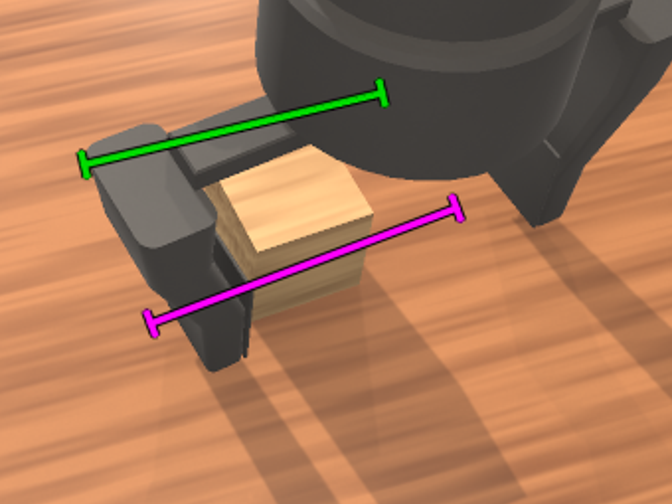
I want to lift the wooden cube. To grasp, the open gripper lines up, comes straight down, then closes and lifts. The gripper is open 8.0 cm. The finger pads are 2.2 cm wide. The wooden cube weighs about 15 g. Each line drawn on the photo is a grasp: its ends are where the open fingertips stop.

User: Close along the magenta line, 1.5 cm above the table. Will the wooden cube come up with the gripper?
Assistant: Yes
